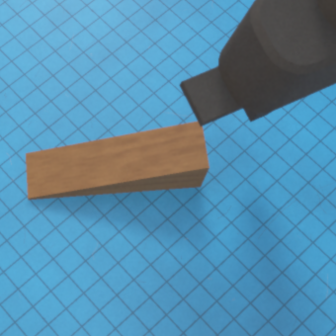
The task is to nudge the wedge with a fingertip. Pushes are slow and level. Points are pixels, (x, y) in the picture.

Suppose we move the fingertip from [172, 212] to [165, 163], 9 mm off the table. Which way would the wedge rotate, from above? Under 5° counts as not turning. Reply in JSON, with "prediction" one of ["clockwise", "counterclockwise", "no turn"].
{"prediction": "counterclockwise"}
